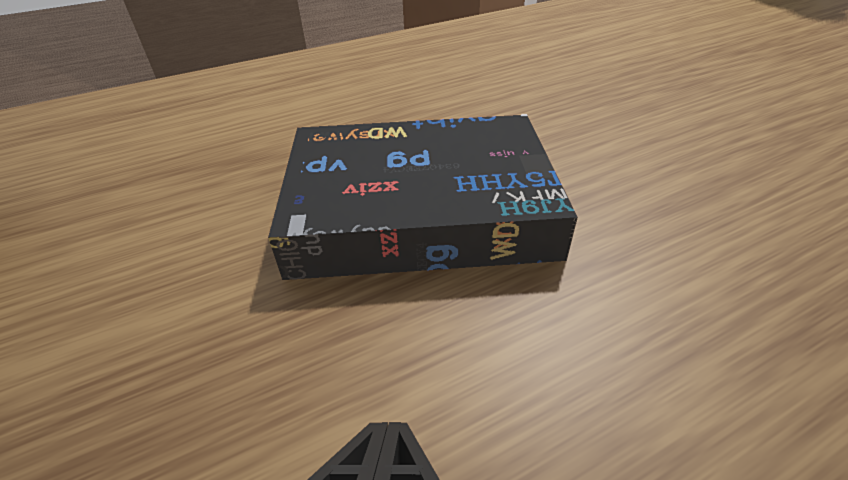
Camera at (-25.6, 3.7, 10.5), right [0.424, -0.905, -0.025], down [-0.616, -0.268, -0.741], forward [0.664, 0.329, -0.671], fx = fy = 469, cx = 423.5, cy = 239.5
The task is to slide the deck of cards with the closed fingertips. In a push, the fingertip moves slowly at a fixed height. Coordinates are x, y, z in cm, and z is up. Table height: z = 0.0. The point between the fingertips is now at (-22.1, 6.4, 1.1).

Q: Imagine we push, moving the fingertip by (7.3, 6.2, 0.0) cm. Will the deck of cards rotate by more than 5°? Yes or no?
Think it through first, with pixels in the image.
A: The push goes from (388, 438) to (330, 180).
In the image, it goes mostly up.
The center of mass is at (418, 187). Projected to the push's height, it's at (418, 182).
The push's line passes left of the center of mass.
Pushing up, left of the center of mass, turns it clockwise.
Answer: Yes

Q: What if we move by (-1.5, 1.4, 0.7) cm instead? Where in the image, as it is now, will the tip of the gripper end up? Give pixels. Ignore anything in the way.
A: (279, 461)
